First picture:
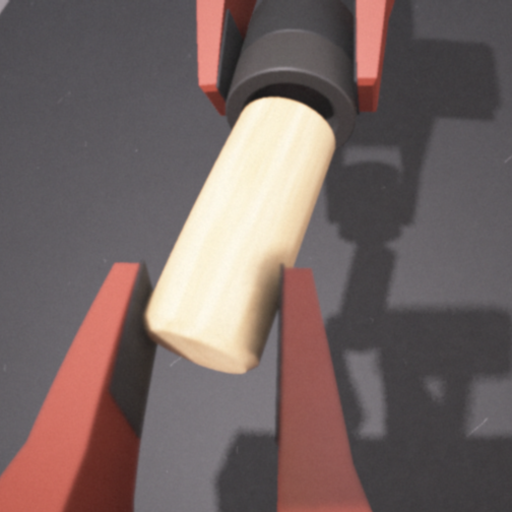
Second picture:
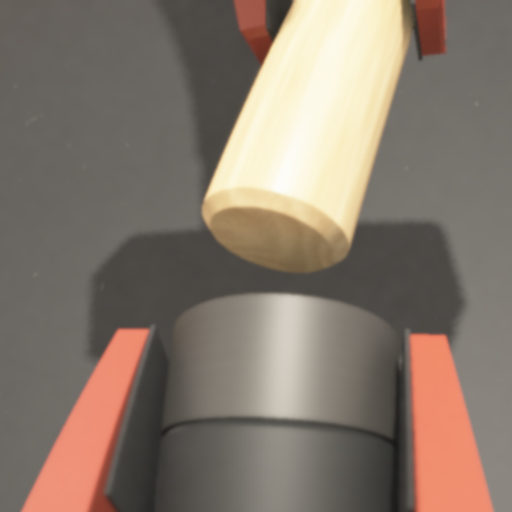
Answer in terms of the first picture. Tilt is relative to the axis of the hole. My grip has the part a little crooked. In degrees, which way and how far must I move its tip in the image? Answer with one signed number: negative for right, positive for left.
11°
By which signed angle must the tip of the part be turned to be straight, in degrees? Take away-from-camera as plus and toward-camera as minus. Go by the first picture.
+2°
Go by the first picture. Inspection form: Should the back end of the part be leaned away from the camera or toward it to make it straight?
The back end should be leaned 2° toward the camera.
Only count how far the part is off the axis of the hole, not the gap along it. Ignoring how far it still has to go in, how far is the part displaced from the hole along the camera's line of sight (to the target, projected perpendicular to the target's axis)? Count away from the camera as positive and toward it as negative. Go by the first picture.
-7.6 mm
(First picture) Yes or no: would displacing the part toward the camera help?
No
